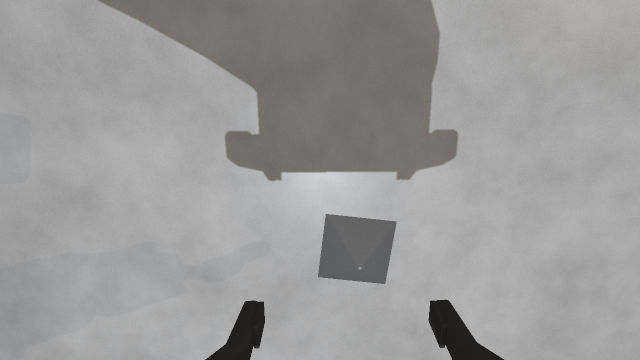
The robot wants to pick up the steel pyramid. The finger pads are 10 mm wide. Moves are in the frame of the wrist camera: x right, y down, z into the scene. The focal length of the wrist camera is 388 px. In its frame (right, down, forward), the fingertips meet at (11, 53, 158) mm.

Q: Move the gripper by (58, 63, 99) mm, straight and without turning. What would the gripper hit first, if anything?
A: Nothing

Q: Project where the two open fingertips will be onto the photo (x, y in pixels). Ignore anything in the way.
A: (373, 356) and (474, 355)

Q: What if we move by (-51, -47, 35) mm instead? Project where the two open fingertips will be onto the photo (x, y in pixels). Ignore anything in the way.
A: (173, 193) and (307, 192)

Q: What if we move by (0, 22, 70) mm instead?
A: (281, 308) and (395, 307)

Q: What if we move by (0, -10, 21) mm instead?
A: (271, 274) and (416, 273)

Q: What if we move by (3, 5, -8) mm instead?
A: (269, 331) and (442, 330)

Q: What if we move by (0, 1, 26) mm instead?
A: (272, 294) and (413, 293)

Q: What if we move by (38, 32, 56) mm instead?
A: (348, 335) and (470, 334)
